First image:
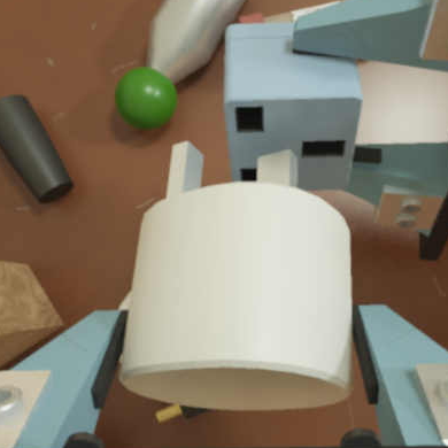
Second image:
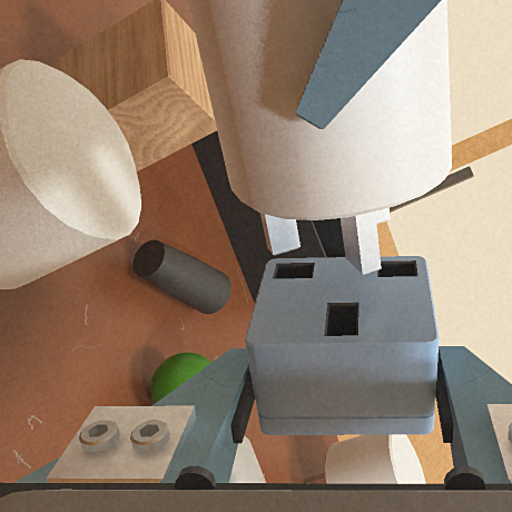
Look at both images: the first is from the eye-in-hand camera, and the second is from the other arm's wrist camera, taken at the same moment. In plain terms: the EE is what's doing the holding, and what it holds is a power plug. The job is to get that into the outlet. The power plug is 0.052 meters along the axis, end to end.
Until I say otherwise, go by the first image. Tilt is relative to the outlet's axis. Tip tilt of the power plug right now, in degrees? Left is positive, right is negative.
-3.3°

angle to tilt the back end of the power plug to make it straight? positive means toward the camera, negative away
+4.4°

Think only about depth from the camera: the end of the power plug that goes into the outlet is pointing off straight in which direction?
Toward the camera

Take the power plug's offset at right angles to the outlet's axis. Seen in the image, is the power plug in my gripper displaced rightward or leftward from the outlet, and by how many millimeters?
Leftward, 10 mm

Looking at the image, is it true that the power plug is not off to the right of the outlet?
Yes

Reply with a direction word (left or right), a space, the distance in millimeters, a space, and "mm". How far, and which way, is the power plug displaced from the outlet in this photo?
left 10 mm

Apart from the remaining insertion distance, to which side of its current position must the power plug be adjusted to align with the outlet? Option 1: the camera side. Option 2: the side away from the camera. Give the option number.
2

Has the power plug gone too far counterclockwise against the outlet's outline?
Yes

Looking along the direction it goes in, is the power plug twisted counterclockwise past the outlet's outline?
Yes.

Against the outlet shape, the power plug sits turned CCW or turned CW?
CCW
